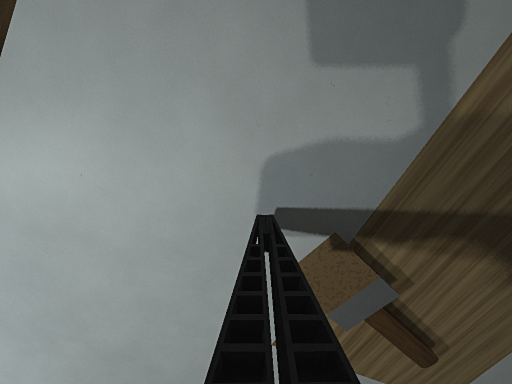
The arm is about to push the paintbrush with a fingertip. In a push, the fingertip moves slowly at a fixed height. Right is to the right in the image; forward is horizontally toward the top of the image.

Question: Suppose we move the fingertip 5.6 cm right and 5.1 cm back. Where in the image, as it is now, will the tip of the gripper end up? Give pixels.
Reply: (335, 281)

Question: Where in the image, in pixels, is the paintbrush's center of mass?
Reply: (363, 303)

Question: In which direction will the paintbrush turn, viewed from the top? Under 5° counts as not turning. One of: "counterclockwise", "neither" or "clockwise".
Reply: neither

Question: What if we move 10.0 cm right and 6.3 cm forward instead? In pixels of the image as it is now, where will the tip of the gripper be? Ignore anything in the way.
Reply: (434, 126)

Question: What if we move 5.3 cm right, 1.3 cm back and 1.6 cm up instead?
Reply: (348, 253)
